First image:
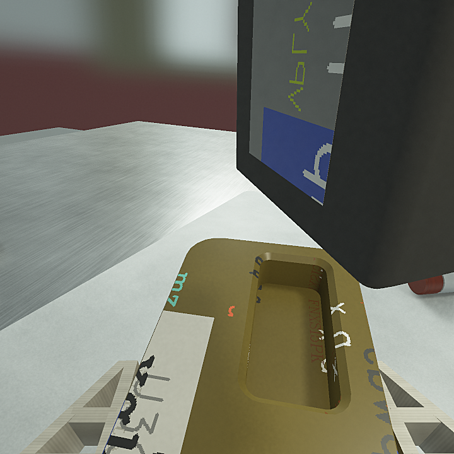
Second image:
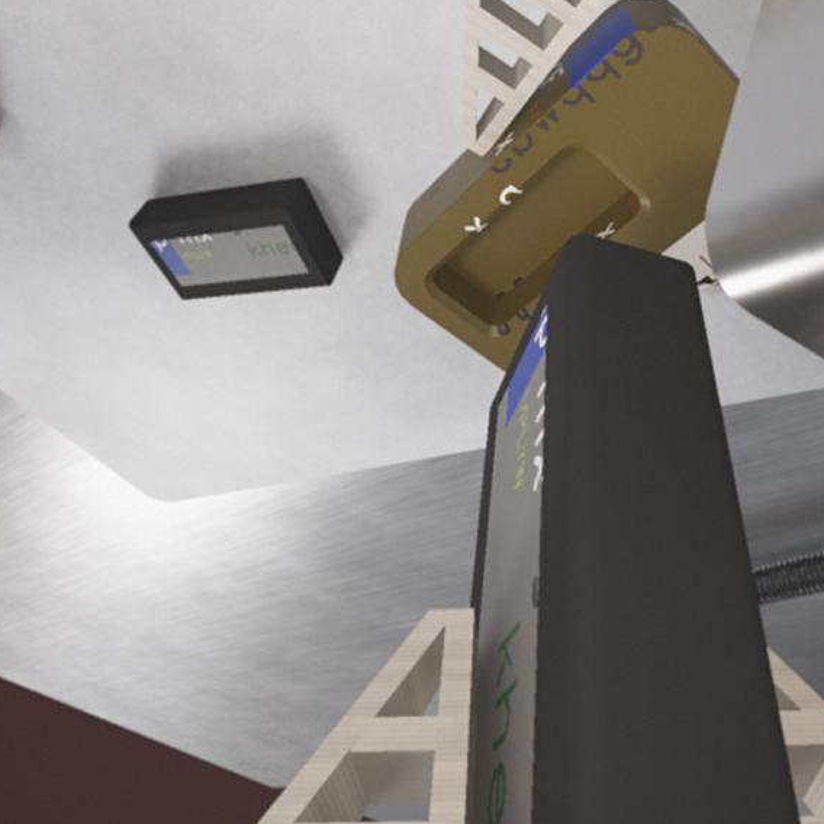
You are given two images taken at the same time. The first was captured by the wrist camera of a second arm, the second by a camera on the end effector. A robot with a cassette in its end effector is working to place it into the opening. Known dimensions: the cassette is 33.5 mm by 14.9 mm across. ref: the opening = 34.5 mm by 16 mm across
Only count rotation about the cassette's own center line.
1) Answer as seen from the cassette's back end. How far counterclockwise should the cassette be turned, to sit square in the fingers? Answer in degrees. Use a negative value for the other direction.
18
